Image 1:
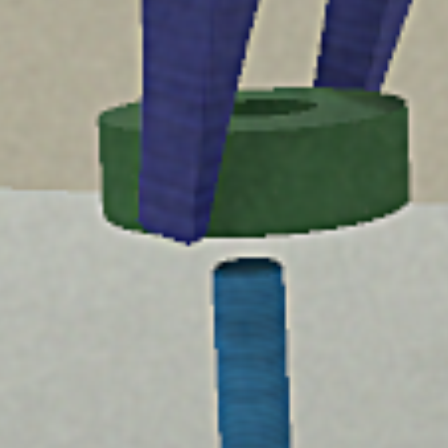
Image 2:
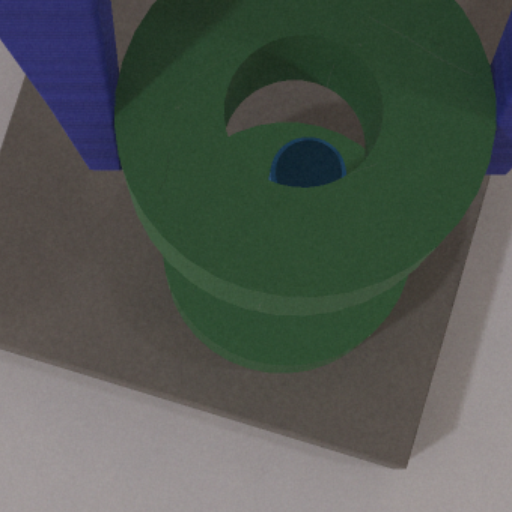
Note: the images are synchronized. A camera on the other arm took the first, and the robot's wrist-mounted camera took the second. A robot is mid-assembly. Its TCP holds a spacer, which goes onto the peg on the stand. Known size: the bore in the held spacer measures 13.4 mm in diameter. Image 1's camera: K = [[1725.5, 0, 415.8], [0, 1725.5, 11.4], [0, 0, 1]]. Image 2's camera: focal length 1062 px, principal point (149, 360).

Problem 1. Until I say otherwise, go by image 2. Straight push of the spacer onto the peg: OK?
Yes. It's lined up and straight, so push it straight on.
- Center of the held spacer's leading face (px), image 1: (257, 205)
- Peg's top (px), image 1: (247, 264)
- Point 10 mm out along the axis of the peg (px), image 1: (243, 170)
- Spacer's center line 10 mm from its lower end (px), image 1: (253, 111)
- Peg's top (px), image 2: (308, 172)
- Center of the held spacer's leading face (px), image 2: (293, 148)
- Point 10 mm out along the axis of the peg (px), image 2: (318, 140)
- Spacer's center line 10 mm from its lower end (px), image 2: (302, 112)
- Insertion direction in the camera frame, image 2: [0.06, 0.11, 0.99]
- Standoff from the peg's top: 5.9 mm
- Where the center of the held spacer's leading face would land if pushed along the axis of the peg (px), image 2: (289, 166)
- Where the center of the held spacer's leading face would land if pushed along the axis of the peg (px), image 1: (260, 260)
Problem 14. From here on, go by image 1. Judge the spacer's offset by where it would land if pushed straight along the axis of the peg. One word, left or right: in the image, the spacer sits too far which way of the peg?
right
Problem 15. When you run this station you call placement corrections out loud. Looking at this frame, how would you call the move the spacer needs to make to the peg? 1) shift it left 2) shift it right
1
